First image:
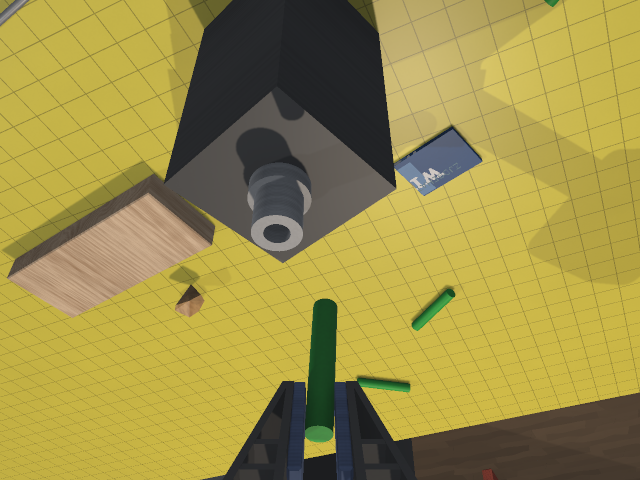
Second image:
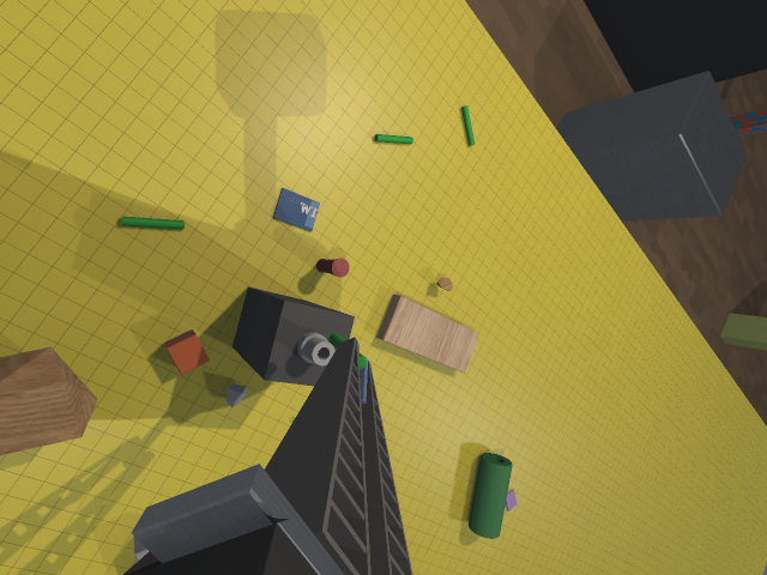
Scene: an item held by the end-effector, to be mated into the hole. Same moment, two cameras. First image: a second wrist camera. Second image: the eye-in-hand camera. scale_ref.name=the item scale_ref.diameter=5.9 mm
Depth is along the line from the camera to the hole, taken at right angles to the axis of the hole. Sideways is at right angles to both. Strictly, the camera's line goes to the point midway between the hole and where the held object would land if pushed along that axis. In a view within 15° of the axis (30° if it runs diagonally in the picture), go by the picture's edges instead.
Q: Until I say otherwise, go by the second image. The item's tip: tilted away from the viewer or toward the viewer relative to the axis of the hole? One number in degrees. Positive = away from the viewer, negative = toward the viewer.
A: 1
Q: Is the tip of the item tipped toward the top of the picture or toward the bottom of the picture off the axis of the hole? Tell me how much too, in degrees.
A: Up, 7 deg
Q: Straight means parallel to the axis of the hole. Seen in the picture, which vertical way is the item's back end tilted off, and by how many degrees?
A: Down, 7°
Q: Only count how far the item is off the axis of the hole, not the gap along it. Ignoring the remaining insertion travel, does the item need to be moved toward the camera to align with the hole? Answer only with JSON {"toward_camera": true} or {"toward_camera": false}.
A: {"toward_camera": false}
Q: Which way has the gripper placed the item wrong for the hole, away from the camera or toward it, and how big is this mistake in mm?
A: Toward the camera, 9.4 mm.
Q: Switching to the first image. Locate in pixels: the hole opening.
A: (276, 233)
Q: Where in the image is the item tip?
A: (325, 307)
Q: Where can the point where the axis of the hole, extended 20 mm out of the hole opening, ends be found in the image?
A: (272, 293)
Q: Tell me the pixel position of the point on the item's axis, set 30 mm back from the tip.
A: (320, 410)
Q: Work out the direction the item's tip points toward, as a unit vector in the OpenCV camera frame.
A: [0.04, -0.64, 0.77]
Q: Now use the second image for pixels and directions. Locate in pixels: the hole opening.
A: (323, 353)
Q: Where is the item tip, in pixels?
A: (334, 338)
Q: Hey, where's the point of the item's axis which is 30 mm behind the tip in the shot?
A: (356, 358)
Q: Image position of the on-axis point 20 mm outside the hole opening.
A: (338, 362)
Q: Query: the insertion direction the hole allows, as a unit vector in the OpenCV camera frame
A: [-0.50, -0.11, 0.86]
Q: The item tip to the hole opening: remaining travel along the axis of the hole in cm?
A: 2.10 cm
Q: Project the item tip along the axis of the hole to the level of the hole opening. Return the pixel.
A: (318, 331)
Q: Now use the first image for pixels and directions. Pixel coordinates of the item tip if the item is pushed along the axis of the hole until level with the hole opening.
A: (325, 244)
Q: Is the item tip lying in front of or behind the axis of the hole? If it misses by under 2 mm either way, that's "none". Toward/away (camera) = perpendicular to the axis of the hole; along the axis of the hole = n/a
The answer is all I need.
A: Behind
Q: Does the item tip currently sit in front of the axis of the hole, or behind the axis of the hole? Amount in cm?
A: Behind, 0.34 cm
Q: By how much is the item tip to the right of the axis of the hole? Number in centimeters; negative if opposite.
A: 1.30
